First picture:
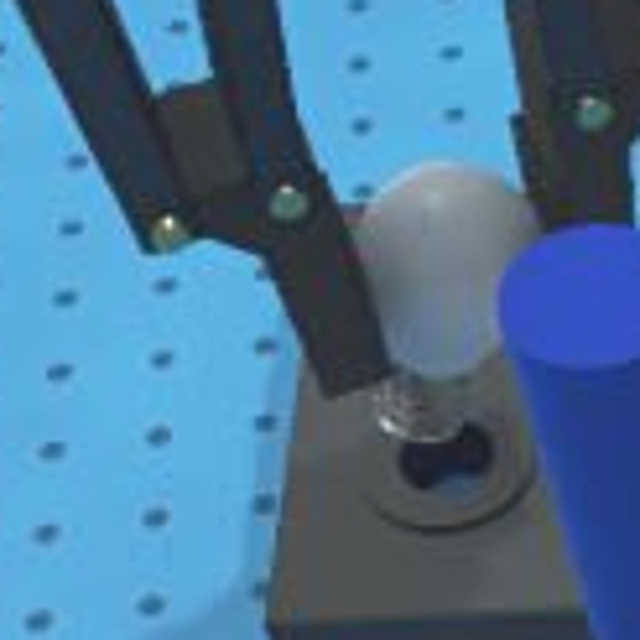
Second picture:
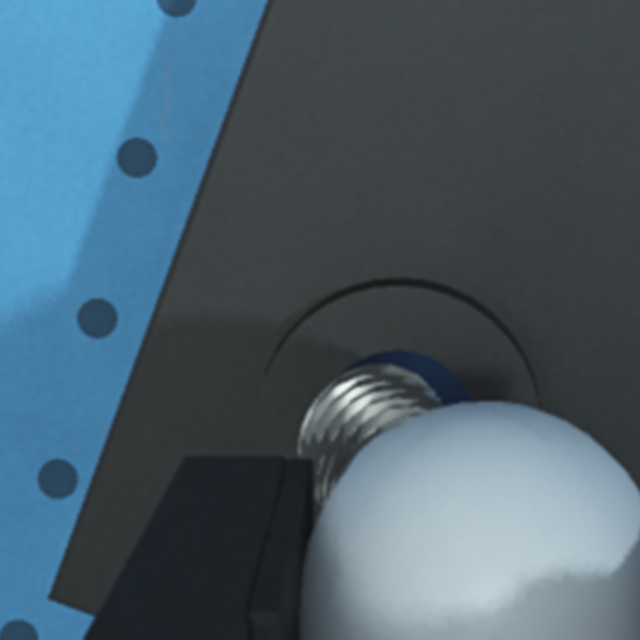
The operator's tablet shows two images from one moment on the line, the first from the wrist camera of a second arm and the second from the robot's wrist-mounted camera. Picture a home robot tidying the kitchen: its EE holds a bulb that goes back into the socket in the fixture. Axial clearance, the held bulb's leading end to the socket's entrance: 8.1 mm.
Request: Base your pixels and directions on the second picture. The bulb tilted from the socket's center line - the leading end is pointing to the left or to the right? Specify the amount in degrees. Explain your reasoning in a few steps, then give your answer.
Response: Leading end at (369, 437)
30 mm back along its center line: (483, 600)
If it were straight, that would be at (340, 618)
The difference has a component of 139.9 px to the right
At about 13.75 px/mm, that's 139.9 / 13.75 = 10.2 mm
Its tail end leans asin(10.2 / 30) = 20° that way, so its leading end points to the left
Final answer: 20° left
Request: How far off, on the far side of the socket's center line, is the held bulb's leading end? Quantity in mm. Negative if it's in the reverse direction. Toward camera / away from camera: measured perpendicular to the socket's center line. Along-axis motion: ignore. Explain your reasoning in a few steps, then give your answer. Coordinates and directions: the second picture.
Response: The second picture: leading end at (369, 437), socket at (397, 429)
The first picture: leading end at (419, 414), socket at (446, 456)
Let g be the gap along the axis, d the offset away from the second picture's camera, and s the offset to the right in the second picture
s ≈ -2.5 mm
In the second picture it looks 1.0 mm out along the axis: 0.4 g + 0.92 d + 0.02 s = 1.0
In the first picture it looks 7.2 mm out along the axis: 0.65 g - 0.75 d - 0.04 s = 7.2
Solving: g = 8.2 mm, d = -2.4 mm
Final answer: -2.4
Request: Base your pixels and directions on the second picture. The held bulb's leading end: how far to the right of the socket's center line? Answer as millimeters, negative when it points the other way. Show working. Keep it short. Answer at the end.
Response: Leading end at (369, 437), socket at (397, 429)
Gap along the axis ≈ 8.1 mm
Pushed straight in, it lands at (375, 400)
Its miss has a component of 26.4 px to the left
Scale that way ≈ 10.5 px/mm
Offset = 26.4 / 10.5 = 2.5 mm
Final answer: -2.5
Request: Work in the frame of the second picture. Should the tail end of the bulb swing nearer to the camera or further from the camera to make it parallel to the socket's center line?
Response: Further
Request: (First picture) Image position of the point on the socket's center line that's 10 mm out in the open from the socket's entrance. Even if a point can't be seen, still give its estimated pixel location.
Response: (435, 414)
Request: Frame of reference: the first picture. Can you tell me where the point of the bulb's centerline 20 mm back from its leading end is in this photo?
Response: (440, 314)
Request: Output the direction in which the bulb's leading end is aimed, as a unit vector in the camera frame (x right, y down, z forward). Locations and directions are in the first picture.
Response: [-0.28, 0.67, 0.68]
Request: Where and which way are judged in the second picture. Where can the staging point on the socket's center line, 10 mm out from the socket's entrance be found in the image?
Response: (392, 477)
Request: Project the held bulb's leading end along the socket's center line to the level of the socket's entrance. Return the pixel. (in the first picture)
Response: (428, 447)
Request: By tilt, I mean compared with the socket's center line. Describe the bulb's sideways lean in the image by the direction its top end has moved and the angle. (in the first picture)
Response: Right, 20°
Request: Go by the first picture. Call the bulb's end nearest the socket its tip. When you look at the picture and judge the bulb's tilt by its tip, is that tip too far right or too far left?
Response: The tip is too far left.
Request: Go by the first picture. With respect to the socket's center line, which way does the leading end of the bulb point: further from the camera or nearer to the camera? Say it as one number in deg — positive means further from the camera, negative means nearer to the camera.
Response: -2
